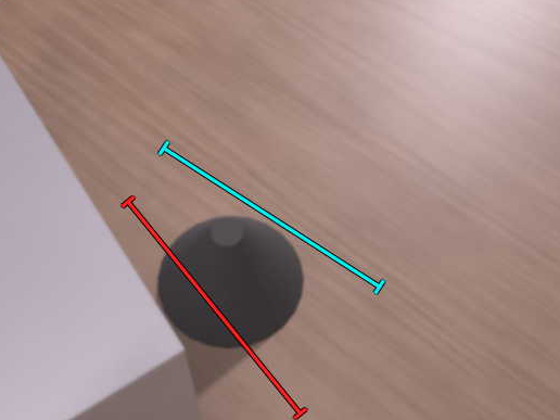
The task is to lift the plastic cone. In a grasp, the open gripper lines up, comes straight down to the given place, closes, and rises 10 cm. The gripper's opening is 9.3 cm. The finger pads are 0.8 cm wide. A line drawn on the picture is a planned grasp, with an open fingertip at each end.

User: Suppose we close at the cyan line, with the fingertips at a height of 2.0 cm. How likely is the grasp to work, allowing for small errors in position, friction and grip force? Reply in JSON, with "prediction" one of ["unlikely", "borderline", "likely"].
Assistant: {"prediction": "unlikely"}
